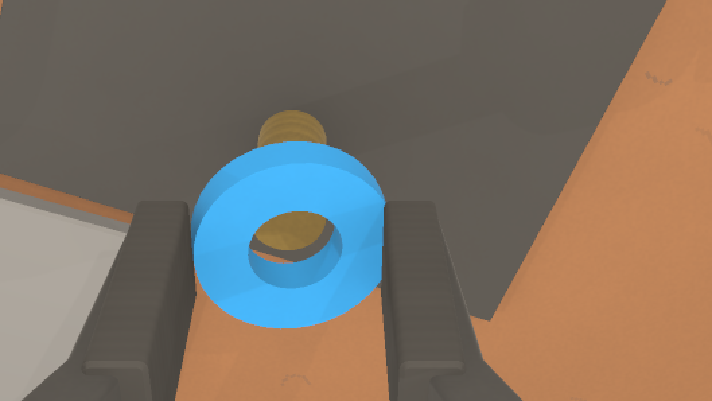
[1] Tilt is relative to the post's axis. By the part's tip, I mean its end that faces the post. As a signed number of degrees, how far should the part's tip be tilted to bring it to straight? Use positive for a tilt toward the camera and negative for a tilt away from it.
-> -3.9°
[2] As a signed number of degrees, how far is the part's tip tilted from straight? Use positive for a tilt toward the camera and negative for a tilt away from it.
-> +3.9°
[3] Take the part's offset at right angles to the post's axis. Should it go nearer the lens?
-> No
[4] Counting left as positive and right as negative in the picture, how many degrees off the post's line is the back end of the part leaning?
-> -10.1°
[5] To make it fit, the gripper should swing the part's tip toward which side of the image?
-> Right
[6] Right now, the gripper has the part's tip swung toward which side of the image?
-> Left
